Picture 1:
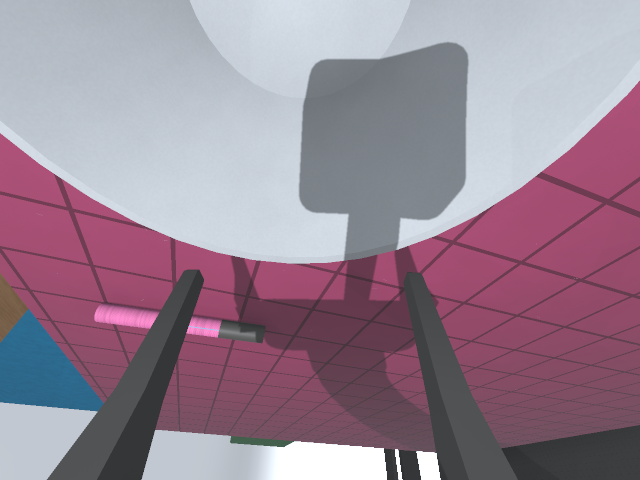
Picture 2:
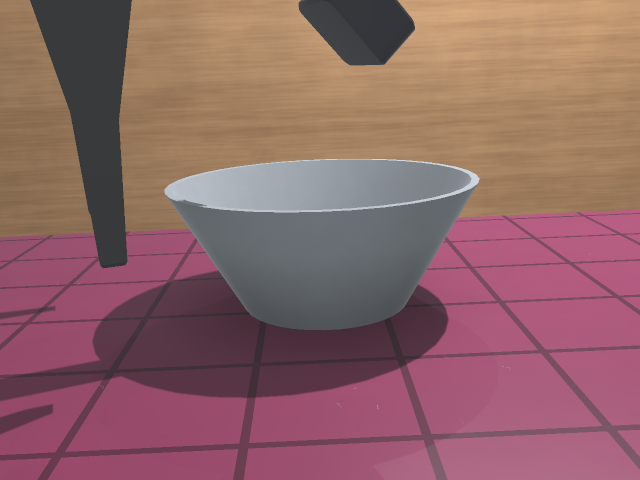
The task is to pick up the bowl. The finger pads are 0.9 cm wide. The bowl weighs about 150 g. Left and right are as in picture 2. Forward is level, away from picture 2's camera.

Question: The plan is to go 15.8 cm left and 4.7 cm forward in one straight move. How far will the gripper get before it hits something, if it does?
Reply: All the way
